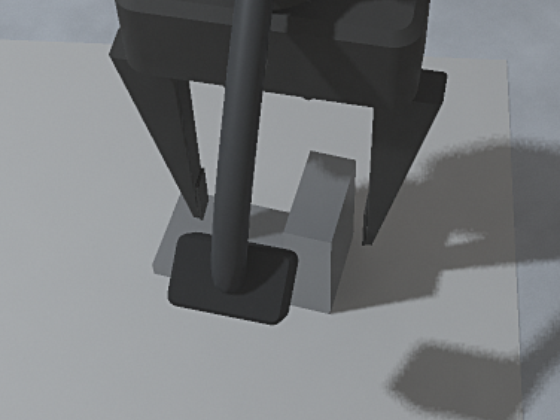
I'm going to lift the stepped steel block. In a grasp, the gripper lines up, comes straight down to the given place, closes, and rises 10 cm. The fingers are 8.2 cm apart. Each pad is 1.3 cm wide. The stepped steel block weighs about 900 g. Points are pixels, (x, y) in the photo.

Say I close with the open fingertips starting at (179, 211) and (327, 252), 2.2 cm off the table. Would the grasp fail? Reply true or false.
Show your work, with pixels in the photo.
Way in: a finger hits the stepped steel block at (327, 211).
Answer: true
